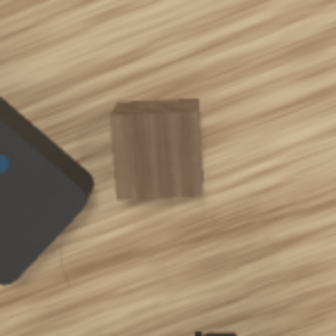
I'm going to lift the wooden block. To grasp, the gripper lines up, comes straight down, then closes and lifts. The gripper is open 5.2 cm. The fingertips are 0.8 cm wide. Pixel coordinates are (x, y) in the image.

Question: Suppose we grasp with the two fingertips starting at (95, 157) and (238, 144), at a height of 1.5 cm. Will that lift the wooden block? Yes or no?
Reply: Yes
